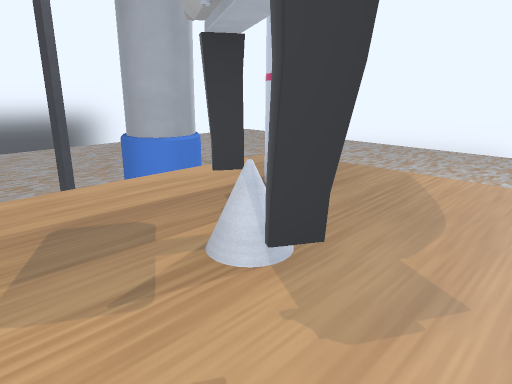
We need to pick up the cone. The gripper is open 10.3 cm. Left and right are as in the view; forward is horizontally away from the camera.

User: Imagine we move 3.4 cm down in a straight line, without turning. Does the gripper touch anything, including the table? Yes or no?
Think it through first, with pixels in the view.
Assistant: Path of the gripper's tip: (251, 194) to (251, 263)
Height above the table: 2.6 cm to -0.8 cm
After 2.7 cm, a finger hits the table at (215, 214).
Answer: Yes
